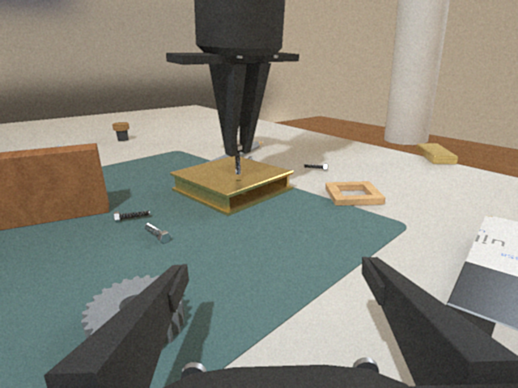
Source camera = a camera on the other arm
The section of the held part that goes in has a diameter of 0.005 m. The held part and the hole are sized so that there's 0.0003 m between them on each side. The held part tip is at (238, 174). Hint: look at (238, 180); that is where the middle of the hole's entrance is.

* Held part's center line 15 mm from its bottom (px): (237, 157)
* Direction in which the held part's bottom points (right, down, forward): [0.02, 0.93, 0.37]
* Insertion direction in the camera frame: [0.02, 0.93, 0.37]
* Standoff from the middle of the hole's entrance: 4.7 mm
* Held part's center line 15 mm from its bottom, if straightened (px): (237, 157)
